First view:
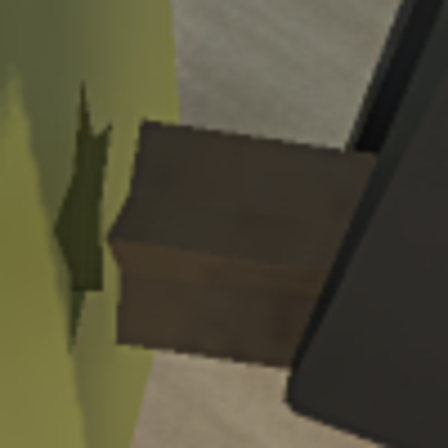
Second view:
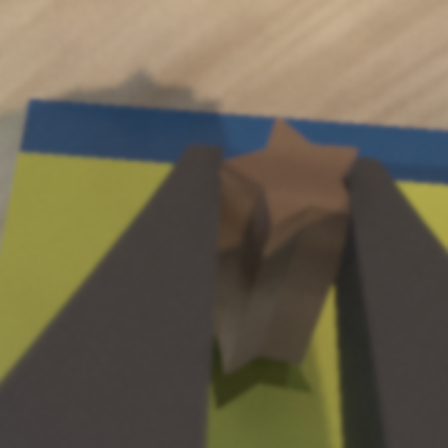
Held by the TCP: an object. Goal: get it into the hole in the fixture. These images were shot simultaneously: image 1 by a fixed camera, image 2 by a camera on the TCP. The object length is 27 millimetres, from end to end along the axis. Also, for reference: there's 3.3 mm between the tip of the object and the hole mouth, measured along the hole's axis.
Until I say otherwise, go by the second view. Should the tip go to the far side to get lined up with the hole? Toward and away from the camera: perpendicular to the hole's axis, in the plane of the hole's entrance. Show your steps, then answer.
The second view: tip at (249, 324), hole at (246, 346)
The first view: tip at (138, 229), hole at (84, 217)
Let g be the gap along the axis, d the offset away from the second view's camera, and s the offset to the right in the second view
s ≈ 0.0 mm
In the second view it looks 2.4 mm out along the axis: 0.56 g + 0.83 d = 2.4
In the first view it looks 3.3 mm out along the axis: 0.98 g + 0.12 d - 0.15 s = 3.3
Solving: g = 3.3 mm, d = 0.7 mm
Answer: no
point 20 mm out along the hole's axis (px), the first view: (401, 241)
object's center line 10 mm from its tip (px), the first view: (293, 252)
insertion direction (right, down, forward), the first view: [-1.00, -0.08, -0.05]
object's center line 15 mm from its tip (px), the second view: (275, 244)
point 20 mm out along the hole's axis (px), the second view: (260, 237)
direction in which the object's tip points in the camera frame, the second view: [-0.11, 0.62, 0.78]
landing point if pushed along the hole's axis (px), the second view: (246, 341)
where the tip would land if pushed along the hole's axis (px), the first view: (85, 225)
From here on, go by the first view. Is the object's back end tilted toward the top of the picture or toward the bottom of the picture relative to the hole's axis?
down
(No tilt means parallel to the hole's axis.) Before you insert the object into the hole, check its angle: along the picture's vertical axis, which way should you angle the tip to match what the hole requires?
Down
